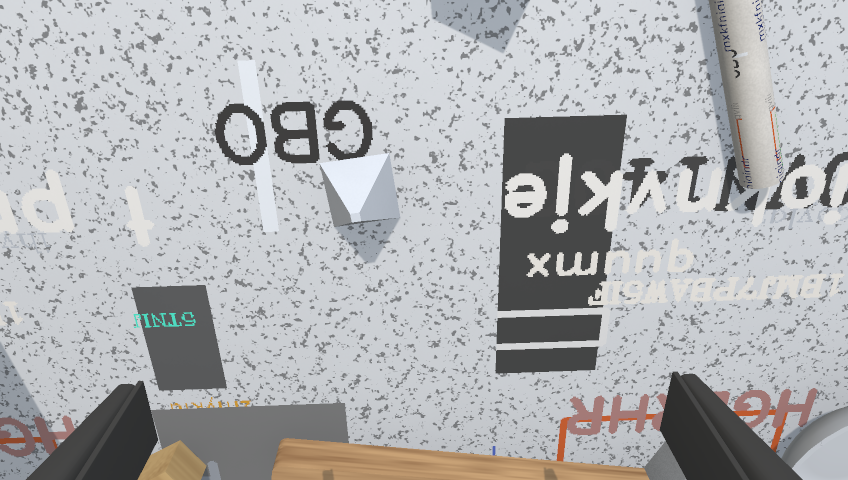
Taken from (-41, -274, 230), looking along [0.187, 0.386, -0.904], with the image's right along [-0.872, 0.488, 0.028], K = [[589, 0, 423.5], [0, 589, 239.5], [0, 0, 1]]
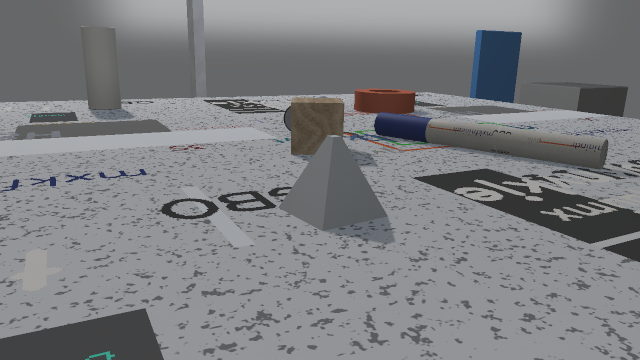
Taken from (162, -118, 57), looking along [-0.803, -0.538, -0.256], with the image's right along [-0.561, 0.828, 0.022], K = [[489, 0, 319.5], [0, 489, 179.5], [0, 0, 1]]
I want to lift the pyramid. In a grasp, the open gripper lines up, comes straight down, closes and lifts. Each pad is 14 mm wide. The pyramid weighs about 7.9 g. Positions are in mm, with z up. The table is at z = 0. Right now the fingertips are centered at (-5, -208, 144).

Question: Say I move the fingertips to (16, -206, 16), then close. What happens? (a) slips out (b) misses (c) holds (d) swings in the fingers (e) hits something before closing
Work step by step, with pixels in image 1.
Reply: Open fingertips: (241, 207) and (488, 204)
Their height above the table: 16 mm
Way in: clear.
The fingers overlap it by 12 mm from their tips.
Width at the pads: 15 mm
Once gripped, the pads press on it about 25° from head-on.
Weight: about 7.9 g
Center of mass: (359, 198), 0 mm horizontally from the middle of where it's gripped
The pads can hold that.
Answer: c
